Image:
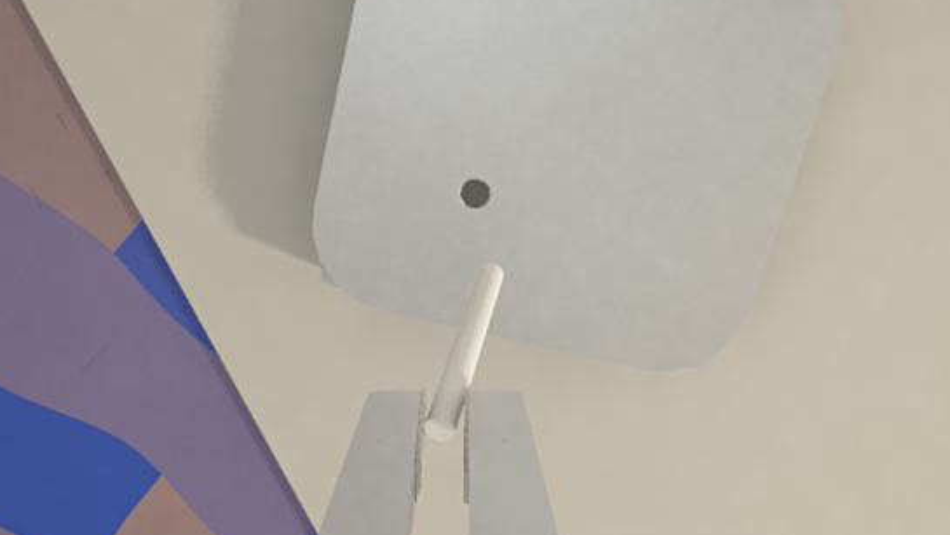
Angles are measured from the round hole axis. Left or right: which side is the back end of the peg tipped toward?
Left

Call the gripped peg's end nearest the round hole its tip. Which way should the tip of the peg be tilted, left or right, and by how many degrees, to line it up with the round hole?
Left, 11 degrees

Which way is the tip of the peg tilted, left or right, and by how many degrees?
Right, 11 degrees

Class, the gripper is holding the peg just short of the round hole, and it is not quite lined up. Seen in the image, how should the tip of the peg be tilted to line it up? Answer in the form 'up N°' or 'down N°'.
down 17°

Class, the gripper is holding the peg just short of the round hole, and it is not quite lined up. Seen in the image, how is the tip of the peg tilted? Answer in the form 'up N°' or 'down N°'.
up 17°

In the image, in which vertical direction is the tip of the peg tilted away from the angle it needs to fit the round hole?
Up

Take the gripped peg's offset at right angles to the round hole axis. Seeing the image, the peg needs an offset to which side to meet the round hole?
The left

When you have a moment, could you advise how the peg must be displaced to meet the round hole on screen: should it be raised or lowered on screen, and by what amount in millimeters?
Raised, 3.3 mm
